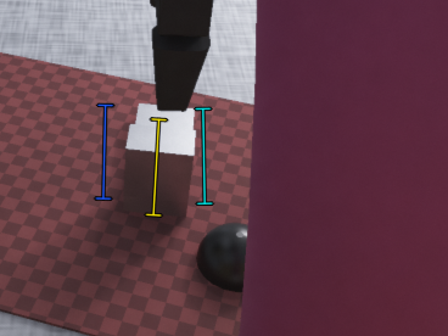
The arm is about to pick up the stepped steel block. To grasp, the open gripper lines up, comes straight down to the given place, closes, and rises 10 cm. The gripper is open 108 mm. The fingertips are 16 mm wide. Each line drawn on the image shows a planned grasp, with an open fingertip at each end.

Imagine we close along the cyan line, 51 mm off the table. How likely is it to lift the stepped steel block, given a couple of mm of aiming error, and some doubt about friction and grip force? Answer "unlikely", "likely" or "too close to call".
unlikely
